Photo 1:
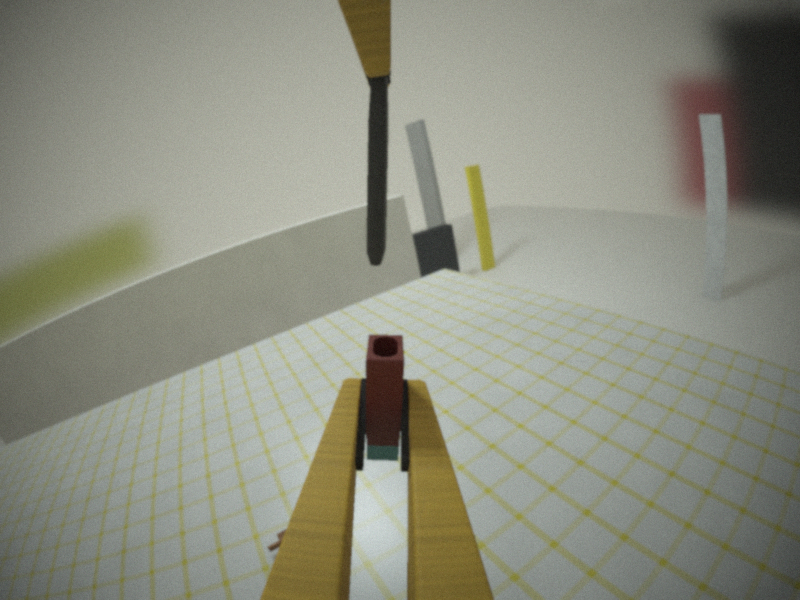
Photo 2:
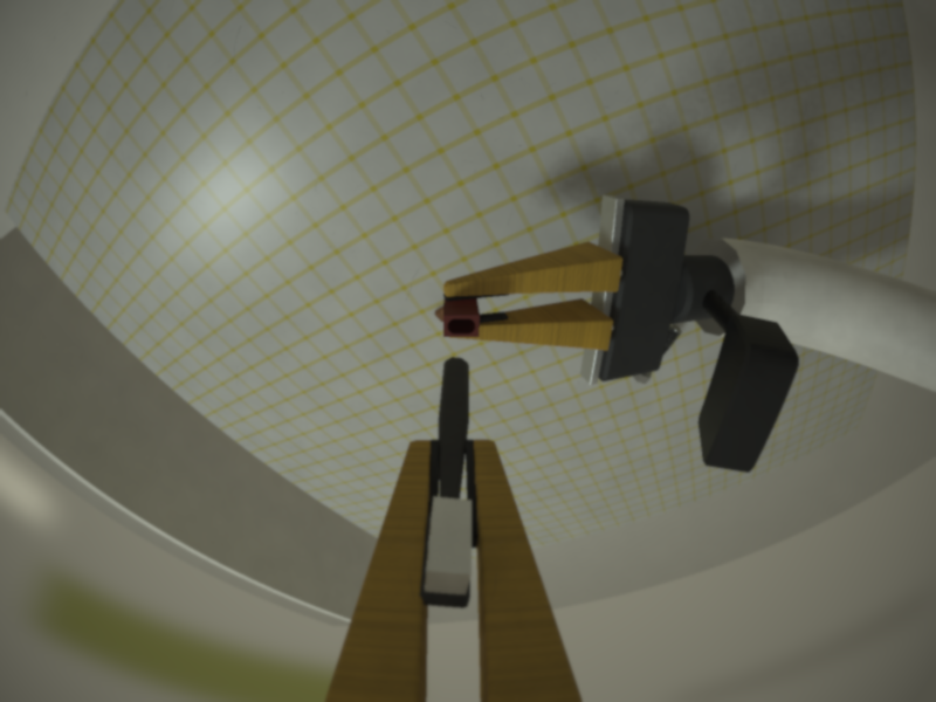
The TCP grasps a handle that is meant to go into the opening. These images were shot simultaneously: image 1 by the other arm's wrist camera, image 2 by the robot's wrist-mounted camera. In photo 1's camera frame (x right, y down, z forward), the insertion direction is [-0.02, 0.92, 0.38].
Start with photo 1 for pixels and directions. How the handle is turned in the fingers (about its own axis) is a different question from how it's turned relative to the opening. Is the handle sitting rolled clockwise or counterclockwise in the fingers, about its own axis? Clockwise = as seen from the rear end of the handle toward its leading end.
clockwise

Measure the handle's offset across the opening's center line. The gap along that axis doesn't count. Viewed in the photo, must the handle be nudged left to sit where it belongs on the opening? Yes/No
No

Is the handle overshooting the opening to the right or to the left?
left

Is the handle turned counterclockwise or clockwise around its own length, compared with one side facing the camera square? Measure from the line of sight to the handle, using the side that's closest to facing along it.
clockwise

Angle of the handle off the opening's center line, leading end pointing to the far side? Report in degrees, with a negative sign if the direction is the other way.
-2

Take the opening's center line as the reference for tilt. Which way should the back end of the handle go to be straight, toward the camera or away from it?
Toward the camera, by 2°.

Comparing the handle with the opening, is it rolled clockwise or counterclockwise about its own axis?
clockwise

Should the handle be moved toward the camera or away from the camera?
toward the camera

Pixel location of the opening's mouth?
[385, 346]

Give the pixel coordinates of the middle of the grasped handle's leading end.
[376, 263]

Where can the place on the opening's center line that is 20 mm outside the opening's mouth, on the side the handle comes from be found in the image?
[386, 287]

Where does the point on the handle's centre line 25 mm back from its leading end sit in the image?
[377, 178]

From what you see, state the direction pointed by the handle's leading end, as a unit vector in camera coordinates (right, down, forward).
[-0.02, 0.94, 0.35]

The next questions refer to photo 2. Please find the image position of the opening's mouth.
[461, 326]

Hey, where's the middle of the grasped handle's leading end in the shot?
[456, 360]

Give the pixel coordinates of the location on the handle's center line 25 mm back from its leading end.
[454, 394]

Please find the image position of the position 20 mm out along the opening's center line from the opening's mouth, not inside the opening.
[462, 346]

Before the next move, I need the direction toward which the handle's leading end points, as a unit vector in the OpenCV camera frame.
[0.04, -0.48, 0.88]

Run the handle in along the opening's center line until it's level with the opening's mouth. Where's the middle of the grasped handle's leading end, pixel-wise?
[455, 332]

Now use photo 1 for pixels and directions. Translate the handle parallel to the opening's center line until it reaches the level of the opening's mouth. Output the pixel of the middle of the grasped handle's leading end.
[375, 342]
